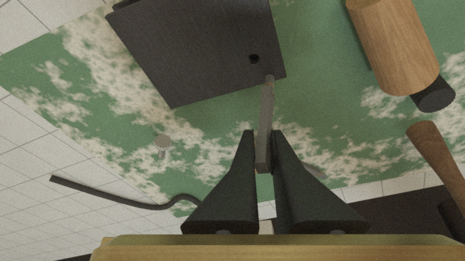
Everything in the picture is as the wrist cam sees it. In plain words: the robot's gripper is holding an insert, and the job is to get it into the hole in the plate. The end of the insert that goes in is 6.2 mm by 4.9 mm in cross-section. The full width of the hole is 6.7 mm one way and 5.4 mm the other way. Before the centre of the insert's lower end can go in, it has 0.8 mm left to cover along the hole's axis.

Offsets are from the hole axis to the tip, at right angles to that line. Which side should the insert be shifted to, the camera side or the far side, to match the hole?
The camera side, 14.3 mm.
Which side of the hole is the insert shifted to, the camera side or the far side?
The far side, 14.3 mm.
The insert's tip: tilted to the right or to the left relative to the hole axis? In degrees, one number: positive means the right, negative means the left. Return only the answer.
9
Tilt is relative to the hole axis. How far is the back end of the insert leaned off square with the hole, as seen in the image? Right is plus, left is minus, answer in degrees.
-9°
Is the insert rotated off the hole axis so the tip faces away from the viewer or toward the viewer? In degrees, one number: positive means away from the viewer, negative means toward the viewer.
-1
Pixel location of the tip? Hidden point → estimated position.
[269, 78]
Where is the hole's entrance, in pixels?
[253, 59]
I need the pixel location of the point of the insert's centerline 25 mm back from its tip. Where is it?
[266, 107]
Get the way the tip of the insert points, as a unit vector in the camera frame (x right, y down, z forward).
[0.14, -0.77, 0.63]
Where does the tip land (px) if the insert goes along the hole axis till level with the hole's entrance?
[269, 77]
